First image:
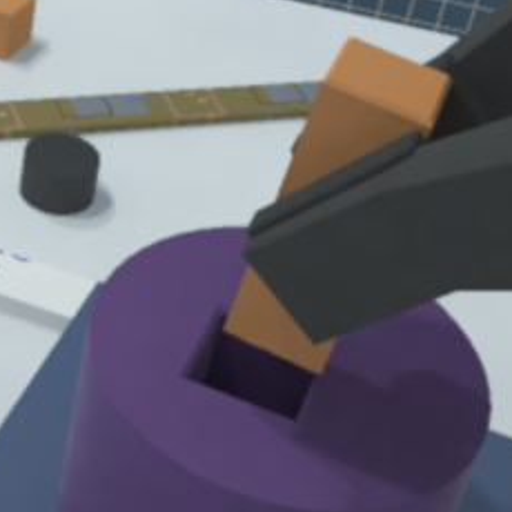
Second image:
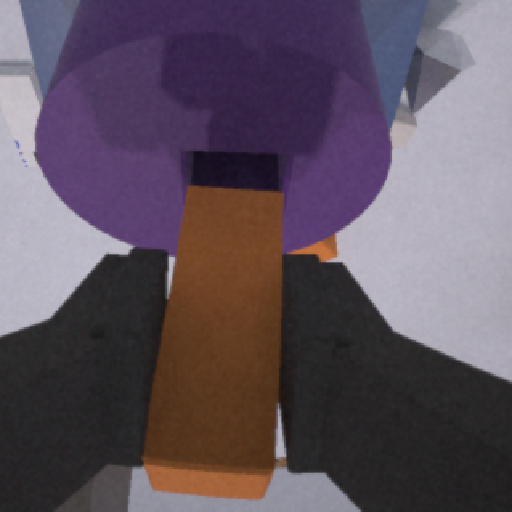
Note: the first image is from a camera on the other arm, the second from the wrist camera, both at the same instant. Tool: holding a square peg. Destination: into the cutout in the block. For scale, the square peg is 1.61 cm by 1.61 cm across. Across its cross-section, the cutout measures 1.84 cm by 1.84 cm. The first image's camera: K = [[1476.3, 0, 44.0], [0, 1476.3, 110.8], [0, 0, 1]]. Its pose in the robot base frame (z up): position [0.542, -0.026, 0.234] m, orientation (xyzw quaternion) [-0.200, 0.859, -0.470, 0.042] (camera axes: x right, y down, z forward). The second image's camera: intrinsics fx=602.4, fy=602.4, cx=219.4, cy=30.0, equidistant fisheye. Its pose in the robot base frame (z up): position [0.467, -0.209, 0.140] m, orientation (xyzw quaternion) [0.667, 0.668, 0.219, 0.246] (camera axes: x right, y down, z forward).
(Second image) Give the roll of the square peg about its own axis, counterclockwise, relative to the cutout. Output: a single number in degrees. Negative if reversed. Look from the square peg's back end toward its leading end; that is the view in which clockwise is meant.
+0.1
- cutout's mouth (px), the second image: [235, 186]
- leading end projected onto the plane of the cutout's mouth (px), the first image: [272, 366]
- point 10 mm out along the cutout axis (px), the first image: [270, 315]
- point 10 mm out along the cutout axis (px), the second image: [234, 230]
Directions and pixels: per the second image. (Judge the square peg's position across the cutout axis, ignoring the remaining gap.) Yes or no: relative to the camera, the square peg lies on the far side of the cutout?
No
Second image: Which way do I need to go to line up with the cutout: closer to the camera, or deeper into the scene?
Deeper into the scene.
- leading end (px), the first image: [283, 326]
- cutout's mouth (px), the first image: [258, 361]
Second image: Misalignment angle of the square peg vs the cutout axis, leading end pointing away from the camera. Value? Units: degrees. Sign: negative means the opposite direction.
+5.7
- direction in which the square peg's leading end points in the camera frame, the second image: [0.09, -0.54, 0.84]
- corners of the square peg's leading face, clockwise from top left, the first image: [254, 283], [337, 321], [315, 373], [228, 332]
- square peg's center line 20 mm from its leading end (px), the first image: [324, 230]
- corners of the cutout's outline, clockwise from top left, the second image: [185, 153], [288, 157], [279, 214], [188, 211]
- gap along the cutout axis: 8.6 mm
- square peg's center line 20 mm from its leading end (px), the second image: [225, 312]
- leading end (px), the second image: [234, 216]
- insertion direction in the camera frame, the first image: [-0.12, 0.82, 0.55]
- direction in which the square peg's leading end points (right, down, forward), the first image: [-0.22, 0.81, 0.54]
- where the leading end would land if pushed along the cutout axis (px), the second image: [235, 178]
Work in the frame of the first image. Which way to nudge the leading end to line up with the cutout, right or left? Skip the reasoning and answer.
left
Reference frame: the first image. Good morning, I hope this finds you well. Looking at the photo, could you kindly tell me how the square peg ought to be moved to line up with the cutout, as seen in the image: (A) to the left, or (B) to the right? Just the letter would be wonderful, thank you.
A
